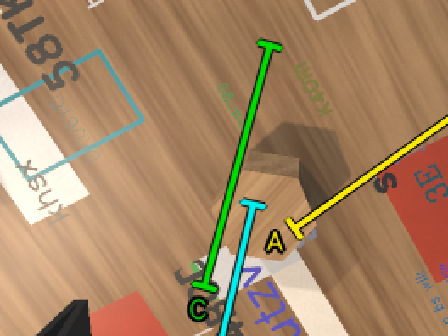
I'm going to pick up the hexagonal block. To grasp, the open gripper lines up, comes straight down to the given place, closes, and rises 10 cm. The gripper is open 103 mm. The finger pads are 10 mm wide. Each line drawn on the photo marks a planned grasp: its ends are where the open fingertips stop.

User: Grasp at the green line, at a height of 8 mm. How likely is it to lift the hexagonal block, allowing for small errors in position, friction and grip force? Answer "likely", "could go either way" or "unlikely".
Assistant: unlikely
